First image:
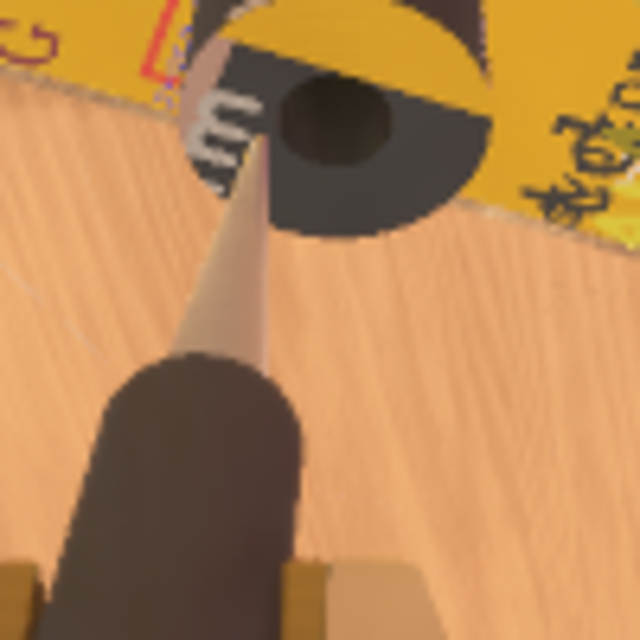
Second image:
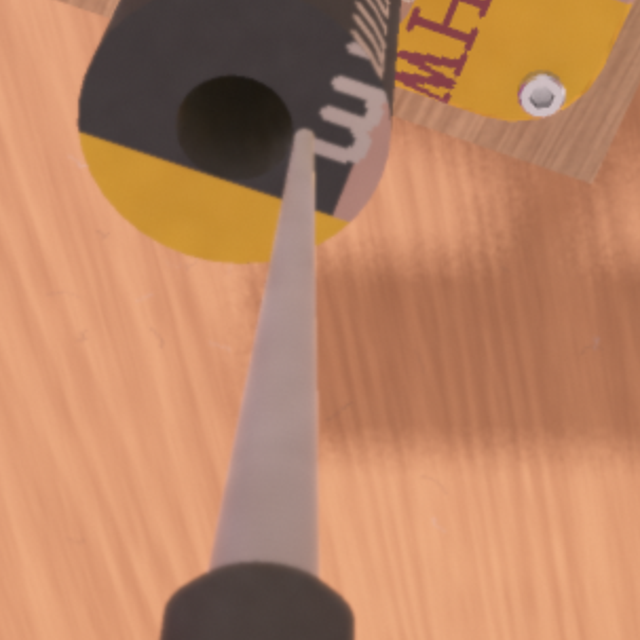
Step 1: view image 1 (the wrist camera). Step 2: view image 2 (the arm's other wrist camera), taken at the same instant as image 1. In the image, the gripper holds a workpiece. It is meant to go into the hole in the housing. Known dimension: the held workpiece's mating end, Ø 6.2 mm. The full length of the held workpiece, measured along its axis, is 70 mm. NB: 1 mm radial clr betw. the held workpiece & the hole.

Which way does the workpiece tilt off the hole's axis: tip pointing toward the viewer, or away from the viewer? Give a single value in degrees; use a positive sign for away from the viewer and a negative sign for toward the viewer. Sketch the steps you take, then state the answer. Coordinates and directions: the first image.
If it were straight, the workpiece would be seen about 41° from end-on
It's seen about 24° from end-on
Its rear end leans 41 - 24 = 17° toward the viewer, so its tip points away from the viewer
Final answer: 17

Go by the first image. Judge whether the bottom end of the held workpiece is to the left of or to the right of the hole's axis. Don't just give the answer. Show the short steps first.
Tip at (260, 142), hole at (335, 121)
Gap along the axis ≈ 1.8 mm
Pushed straight in, it lands at (262, 125)
Its miss has a component of 72.1 px to the left
Scale that way ≈ 14.56 px/mm
Offset = 72.1 / 14.56 = 5.0 mm
Final answer: left

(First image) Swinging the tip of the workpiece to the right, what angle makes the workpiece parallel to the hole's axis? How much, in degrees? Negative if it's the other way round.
-2

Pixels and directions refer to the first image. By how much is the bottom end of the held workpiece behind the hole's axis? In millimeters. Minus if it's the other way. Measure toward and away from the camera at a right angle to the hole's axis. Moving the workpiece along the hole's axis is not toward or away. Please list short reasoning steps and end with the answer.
The first image: tip at (260, 142), hole at (335, 121)
The second image: tip at (304, 135), hole at (234, 128)
Let g be the gap along the axis, d the offset away from the first image's camera, and s the offset to the right in the first image
s ≈ -5.0 mm
In the first image it looks 1.6 mm out along the axis: 0.64 g + 0.77 d + 0.02 s = 1.6
In the second image it looks -0.7 mm out along the axis: 0.47 g - 0.87 d + 0.17 s = -0.7
Solving: g = 1.7 mm, d = 0.8 mm
Final answer: 0.8
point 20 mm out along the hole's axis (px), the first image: (325, 343)
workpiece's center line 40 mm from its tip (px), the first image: (190, 499)
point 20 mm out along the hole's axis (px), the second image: (192, 284)
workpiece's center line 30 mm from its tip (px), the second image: (268, 521)
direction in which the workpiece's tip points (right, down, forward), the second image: [0.00, -0.63, 0.78]
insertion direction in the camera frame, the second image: [0.00, -0.37, 0.93]
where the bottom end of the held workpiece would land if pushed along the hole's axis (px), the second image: (306, 123)

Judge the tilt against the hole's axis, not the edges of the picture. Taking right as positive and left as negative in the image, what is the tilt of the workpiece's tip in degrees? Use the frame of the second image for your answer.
-4°

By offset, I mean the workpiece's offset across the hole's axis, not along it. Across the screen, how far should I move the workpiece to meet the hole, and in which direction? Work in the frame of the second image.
4.8 mm to the left

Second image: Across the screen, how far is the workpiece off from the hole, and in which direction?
4.8 mm to the right
